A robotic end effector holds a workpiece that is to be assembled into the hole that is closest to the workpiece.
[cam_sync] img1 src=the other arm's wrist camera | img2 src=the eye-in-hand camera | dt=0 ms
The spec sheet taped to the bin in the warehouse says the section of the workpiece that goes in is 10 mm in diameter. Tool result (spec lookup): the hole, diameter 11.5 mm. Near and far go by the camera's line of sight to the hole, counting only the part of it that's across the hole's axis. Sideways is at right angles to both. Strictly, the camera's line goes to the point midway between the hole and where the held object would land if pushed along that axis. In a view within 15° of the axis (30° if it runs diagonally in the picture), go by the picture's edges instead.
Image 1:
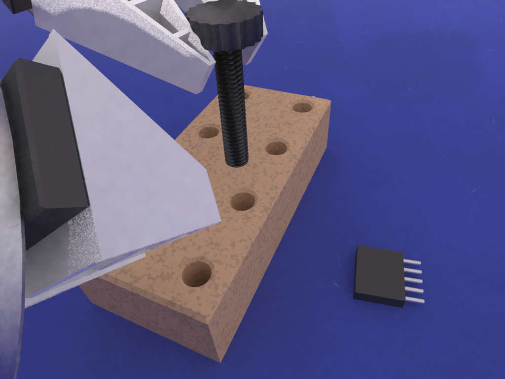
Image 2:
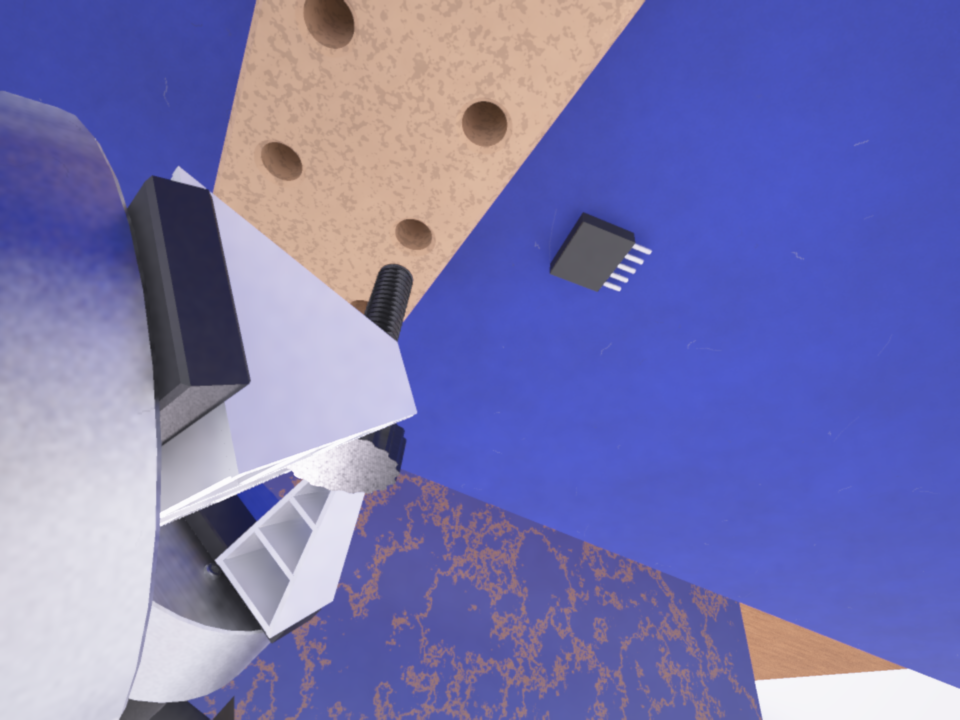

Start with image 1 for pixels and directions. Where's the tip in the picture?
(237, 160)
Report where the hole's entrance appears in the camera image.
(242, 199)
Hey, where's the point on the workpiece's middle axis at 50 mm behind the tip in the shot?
(226, 39)
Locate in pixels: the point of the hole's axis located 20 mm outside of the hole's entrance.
(238, 166)
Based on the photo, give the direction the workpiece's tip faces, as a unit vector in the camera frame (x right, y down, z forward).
[0.04, 0.73, 0.68]
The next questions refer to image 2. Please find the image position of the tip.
(396, 277)
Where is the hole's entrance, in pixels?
(412, 237)
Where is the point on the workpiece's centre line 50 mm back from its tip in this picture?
(350, 428)
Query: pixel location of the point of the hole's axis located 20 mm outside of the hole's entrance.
(398, 281)
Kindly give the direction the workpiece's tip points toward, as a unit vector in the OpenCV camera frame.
[0.08, -0.74, 0.67]
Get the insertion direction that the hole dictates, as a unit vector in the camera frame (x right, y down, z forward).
[0.11, -0.76, 0.64]
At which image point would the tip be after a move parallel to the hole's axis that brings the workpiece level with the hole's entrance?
(411, 231)
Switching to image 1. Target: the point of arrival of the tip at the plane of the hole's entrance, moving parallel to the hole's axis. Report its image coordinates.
(241, 195)
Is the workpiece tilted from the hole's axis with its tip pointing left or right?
Left
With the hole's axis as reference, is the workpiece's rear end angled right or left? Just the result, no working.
Right
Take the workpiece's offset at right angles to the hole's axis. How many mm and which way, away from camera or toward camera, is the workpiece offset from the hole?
2 mm away from the camera.
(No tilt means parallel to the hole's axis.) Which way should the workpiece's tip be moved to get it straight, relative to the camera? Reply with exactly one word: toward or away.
away
